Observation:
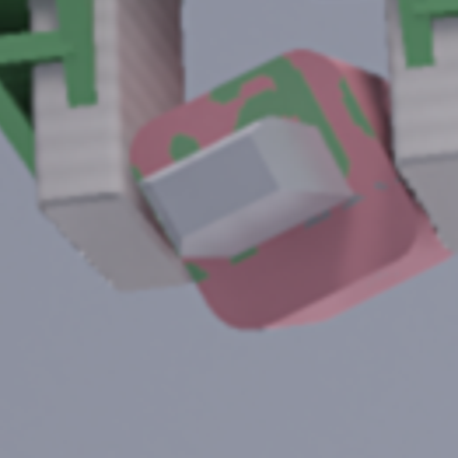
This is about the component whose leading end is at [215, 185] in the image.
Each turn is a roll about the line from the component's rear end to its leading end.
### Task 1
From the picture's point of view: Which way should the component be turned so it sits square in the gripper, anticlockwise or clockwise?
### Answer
Clockwise
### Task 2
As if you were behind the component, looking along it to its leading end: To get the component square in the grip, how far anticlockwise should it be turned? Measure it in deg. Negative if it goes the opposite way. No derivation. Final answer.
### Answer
19
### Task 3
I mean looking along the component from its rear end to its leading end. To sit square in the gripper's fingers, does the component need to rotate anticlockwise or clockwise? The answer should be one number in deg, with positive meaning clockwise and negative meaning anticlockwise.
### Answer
-19
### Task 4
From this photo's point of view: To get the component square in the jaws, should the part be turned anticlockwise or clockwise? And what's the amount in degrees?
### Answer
Clockwise, 19°
